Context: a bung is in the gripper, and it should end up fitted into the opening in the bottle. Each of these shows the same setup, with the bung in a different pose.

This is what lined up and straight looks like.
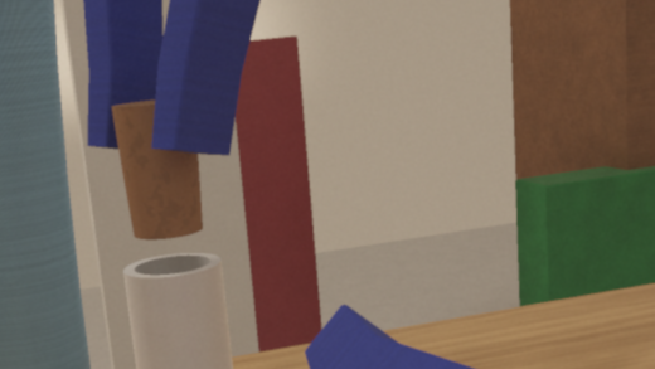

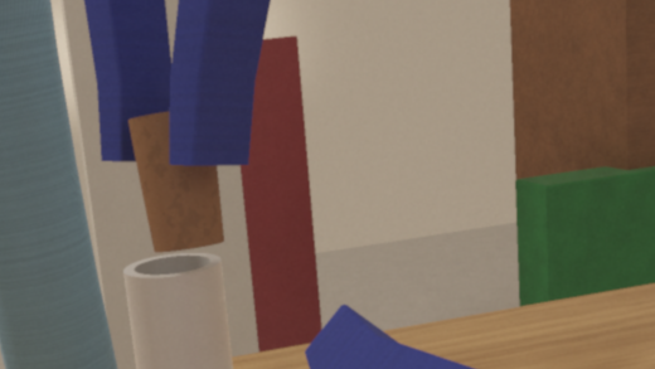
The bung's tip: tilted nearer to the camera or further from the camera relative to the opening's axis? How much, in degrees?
Nearer, 8°

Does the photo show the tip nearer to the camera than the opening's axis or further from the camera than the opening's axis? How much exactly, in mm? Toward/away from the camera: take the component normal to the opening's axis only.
Nearer, 6.7 mm

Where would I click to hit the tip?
(189, 246)

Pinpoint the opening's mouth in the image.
(172, 264)

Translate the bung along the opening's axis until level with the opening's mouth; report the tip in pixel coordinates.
(191, 268)

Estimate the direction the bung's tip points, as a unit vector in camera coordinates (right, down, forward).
[0.14, 0.99, 0.09]

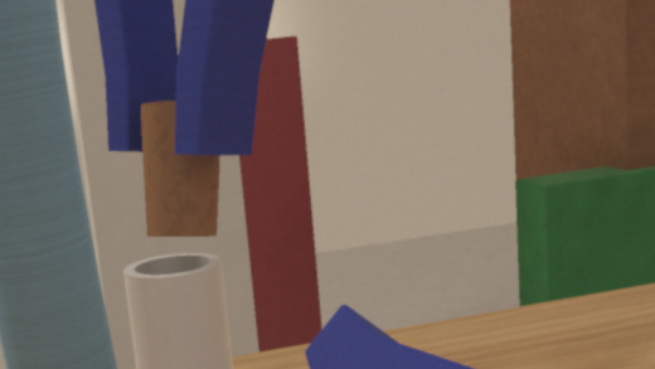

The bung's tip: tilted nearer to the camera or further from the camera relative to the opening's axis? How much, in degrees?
Nearer, 11°

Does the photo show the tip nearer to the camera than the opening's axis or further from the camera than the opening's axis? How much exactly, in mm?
Nearer, 2.0 mm

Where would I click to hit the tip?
(181, 236)

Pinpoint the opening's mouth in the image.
(172, 264)

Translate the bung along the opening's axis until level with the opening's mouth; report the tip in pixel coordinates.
(185, 265)

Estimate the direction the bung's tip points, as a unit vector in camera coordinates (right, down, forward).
[0.00, 1.00, 0.02]

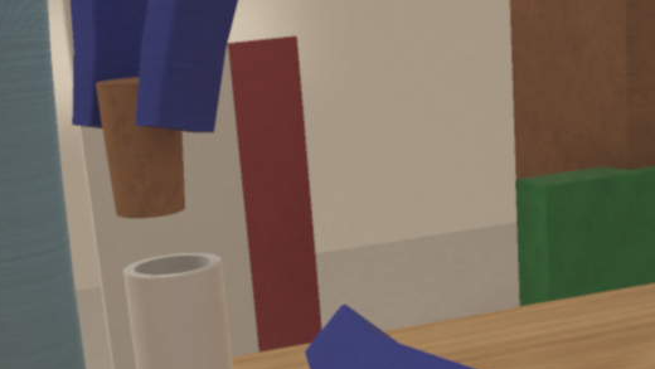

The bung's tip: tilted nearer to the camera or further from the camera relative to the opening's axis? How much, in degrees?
Further, 2°

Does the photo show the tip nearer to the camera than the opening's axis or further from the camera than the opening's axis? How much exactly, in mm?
Further, 0.9 mm

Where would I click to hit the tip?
(150, 210)

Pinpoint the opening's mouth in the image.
(172, 264)

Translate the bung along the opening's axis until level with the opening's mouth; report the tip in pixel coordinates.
(157, 265)

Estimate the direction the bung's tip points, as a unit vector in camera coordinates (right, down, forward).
[0.07, 0.96, 0.25]

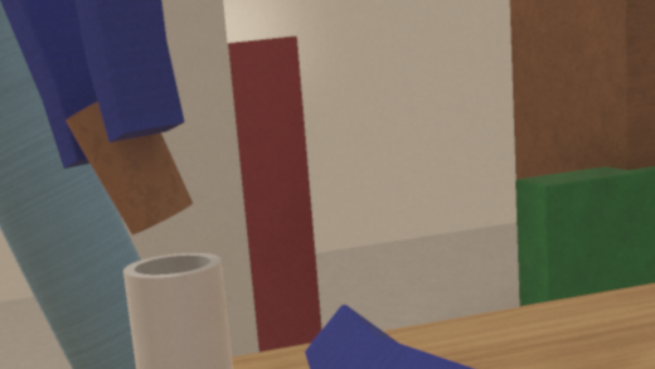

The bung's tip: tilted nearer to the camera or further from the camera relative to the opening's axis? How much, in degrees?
Nearer, 6°

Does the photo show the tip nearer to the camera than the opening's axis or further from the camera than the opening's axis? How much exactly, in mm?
Further, 1.5 mm

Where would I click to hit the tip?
(162, 218)

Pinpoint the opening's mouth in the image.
(172, 264)

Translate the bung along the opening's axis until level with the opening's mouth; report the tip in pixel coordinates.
(168, 263)

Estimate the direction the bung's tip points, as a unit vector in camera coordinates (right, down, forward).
[0.45, 0.88, 0.14]

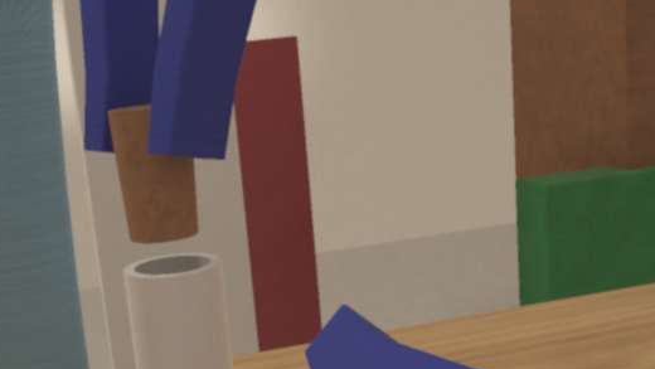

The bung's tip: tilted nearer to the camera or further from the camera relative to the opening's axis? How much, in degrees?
0°

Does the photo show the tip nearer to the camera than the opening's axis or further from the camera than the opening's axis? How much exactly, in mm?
Further, 1.4 mm

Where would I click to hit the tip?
(164, 235)

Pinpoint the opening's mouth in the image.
(172, 264)

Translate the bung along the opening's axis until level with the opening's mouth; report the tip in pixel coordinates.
(167, 264)

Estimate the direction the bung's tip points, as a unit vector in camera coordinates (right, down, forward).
[0.10, 0.97, 0.22]

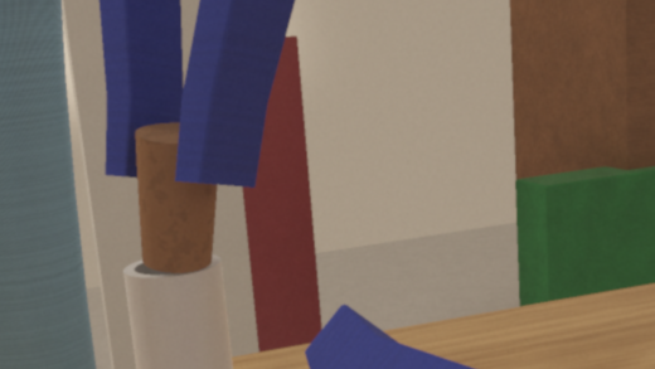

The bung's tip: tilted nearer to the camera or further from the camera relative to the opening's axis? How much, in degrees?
Further, 9°

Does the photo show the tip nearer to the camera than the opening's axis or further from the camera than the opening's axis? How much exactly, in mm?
Nearer, 3.1 mm

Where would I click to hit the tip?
(177, 259)

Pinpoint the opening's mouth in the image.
(172, 264)

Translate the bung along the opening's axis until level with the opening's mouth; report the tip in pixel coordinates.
(177, 267)

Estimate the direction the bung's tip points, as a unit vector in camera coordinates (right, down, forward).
[-0.03, 0.93, 0.37]

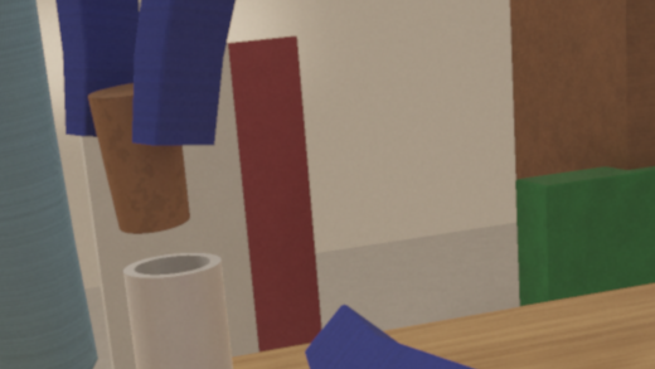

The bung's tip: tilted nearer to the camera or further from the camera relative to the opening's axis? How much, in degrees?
Further, 6°

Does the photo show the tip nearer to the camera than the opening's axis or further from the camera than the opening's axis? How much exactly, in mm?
Nearer, 7.6 mm

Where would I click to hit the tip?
(154, 222)

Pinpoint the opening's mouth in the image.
(172, 264)

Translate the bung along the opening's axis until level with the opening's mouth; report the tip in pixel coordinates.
(161, 273)

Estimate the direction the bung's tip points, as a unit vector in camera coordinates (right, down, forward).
[0.14, 0.94, 0.32]
